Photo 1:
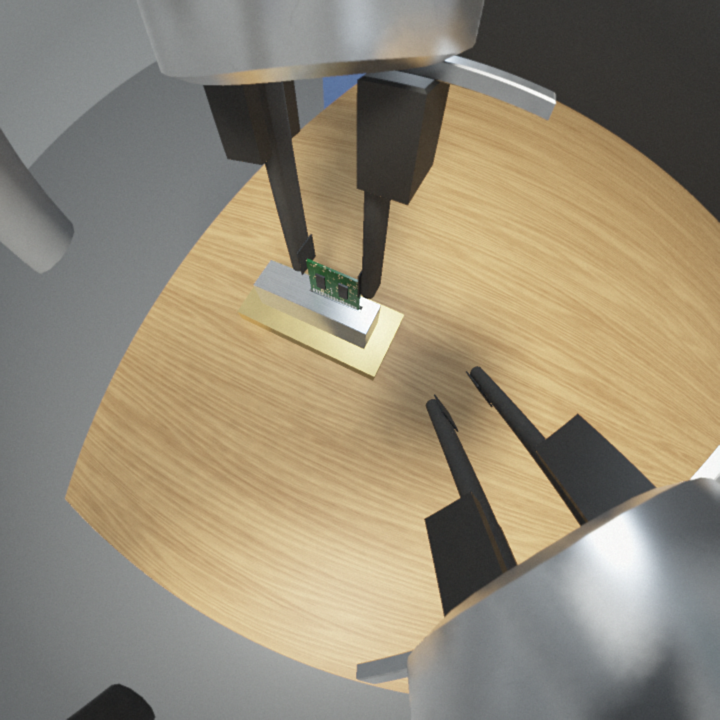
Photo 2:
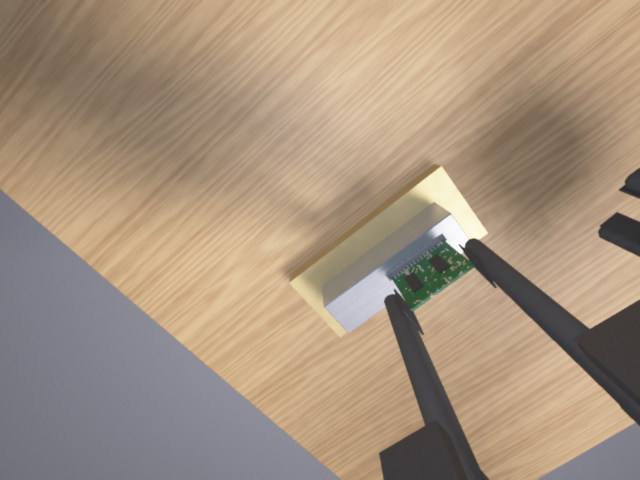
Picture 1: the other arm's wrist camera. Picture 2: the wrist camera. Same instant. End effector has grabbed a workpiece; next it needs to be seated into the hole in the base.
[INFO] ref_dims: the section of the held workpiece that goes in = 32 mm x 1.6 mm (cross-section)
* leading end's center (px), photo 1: (335, 299)
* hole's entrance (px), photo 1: (335, 298)
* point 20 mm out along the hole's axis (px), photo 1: (334, 281)
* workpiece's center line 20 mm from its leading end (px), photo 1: (334, 283)
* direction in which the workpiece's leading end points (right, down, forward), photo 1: [-0.05, 0.27, 0.96]
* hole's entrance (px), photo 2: (415, 257)
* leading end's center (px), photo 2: (417, 259)
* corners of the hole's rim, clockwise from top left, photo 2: (385, 274), (441, 234), (446, 239), (390, 280)
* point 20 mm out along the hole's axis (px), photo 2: (427, 273)
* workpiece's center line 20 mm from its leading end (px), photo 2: (431, 275)
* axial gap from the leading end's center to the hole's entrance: 0.7 mm
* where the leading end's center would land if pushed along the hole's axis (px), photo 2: (417, 259)
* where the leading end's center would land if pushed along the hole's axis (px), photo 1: (335, 299)
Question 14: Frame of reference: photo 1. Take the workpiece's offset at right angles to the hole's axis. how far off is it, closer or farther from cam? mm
closer, 1.0 mm
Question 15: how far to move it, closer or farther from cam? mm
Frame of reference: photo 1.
farther, 1.0 mm
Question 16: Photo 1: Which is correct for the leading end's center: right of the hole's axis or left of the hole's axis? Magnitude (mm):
0.6 mm left
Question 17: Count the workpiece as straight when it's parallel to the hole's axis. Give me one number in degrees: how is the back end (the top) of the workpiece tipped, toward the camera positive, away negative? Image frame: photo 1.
+2.1°
